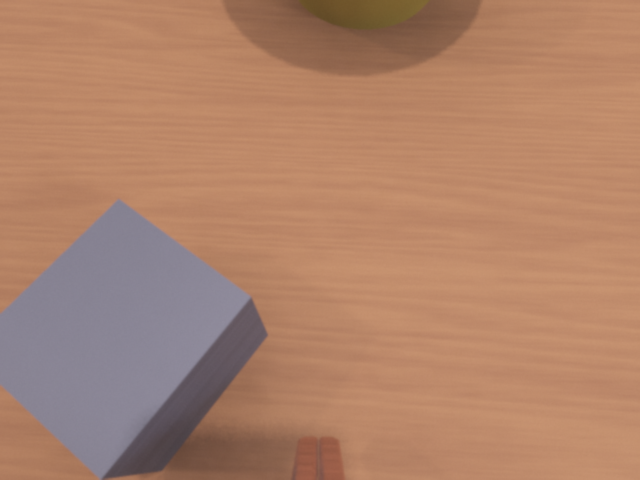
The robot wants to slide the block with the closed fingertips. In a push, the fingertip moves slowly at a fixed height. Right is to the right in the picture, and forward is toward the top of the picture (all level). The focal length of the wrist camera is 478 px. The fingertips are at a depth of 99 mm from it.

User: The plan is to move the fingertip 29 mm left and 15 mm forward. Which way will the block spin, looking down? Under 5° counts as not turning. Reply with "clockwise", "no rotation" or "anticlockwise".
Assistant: no rotation

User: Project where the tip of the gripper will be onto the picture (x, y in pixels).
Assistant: (186, 369)
